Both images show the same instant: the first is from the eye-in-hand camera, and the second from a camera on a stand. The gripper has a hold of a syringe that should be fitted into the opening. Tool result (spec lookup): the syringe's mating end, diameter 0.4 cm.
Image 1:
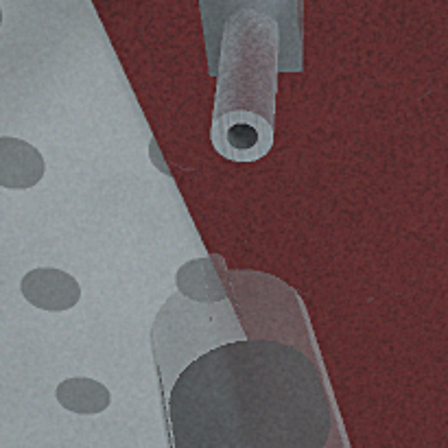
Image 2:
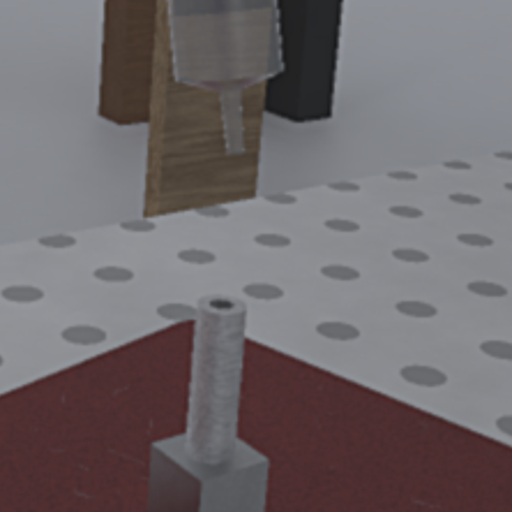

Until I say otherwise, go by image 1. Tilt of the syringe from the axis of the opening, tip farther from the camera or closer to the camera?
Farther
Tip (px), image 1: (213, 262)
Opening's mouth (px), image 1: (242, 136)
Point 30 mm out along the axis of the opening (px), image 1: (231, 260)
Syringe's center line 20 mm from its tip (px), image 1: (236, 359)
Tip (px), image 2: (235, 152)
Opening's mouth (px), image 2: (221, 304)
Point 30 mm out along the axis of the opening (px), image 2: (233, 159)
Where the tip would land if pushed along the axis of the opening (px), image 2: (222, 309)
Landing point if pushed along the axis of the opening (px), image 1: (227, 129)
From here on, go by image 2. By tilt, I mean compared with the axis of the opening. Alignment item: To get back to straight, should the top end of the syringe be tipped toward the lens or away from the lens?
The top end should be tipped 8° toward the lens.
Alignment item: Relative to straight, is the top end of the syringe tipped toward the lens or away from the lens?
The top end is tipped 8° away from the lens.
